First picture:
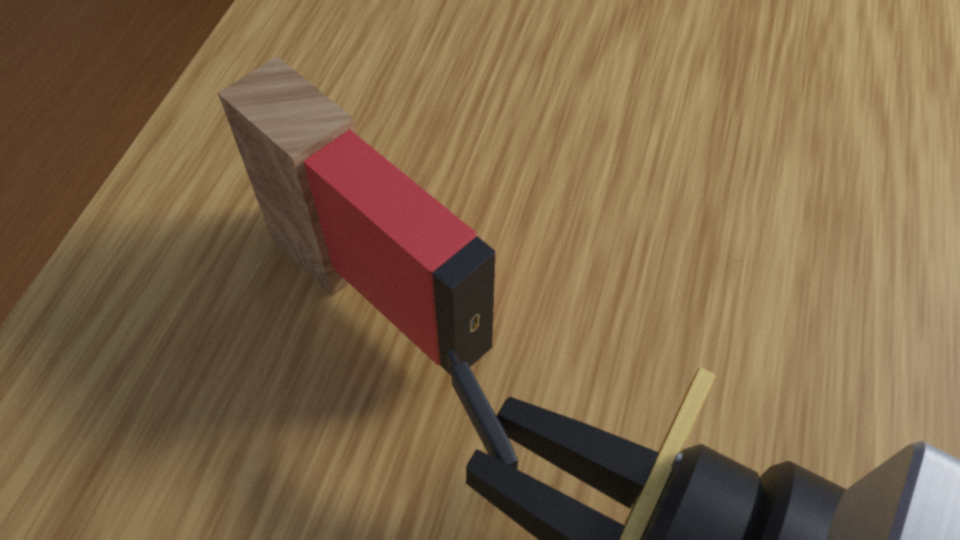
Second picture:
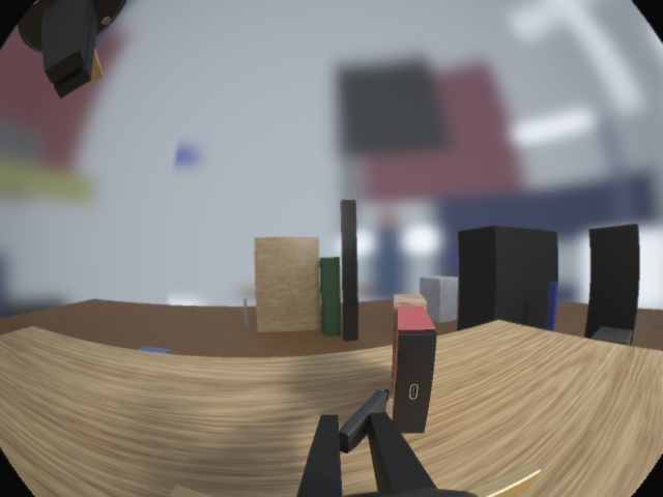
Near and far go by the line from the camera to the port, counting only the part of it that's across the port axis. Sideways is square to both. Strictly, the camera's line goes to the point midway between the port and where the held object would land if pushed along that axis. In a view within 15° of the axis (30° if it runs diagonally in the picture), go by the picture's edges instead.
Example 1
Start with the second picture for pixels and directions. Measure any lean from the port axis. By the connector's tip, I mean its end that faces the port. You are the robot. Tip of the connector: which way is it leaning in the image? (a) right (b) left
a

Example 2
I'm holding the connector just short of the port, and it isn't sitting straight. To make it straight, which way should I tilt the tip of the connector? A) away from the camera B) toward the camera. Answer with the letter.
B

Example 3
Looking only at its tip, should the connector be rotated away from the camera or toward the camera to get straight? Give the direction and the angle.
Toward the camera, 2°

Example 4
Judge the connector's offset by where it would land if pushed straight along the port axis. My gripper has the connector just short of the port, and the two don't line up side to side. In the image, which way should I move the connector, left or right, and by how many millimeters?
Right, 14.5 mm

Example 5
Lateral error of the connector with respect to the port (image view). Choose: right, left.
Left

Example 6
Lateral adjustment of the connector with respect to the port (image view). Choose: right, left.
Right
